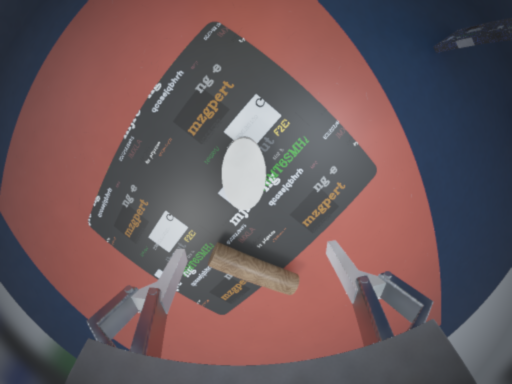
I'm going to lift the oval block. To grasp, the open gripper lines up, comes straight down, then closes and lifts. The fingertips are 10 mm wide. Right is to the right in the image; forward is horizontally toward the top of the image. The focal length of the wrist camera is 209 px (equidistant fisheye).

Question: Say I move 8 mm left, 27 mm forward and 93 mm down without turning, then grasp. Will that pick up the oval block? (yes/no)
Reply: yes
